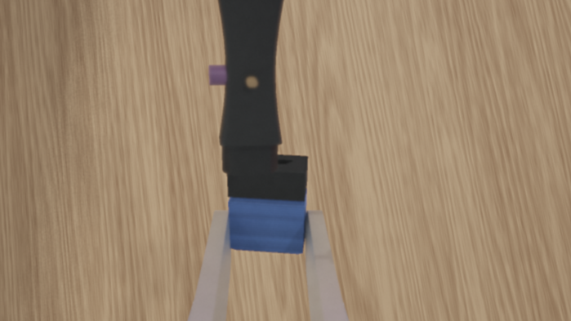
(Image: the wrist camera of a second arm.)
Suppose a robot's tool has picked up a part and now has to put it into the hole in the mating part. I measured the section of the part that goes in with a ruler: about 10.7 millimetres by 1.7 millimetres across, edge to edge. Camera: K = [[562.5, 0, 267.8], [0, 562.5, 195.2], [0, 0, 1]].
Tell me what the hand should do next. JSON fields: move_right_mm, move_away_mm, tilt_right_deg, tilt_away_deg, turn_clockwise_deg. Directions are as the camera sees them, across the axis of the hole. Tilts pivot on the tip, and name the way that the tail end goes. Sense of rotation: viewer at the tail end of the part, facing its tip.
{"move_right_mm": 3.9, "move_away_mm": 26.8, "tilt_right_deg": -1, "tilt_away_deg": 0, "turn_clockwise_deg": 14}

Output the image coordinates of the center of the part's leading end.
[250, 173]

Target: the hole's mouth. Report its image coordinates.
[268, 161]

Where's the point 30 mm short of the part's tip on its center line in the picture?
[250, 10]

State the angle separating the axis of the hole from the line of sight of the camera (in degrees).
66 degrees

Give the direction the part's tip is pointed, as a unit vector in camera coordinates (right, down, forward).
[-0.01, 0.88, 0.47]

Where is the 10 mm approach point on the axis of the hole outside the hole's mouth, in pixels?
[268, 122]

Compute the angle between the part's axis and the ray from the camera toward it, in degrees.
64 degrees

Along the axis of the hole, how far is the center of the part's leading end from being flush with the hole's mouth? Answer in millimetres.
9.7 mm

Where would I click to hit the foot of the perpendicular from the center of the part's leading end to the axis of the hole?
[268, 123]

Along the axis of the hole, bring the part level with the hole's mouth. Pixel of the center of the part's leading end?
[251, 216]
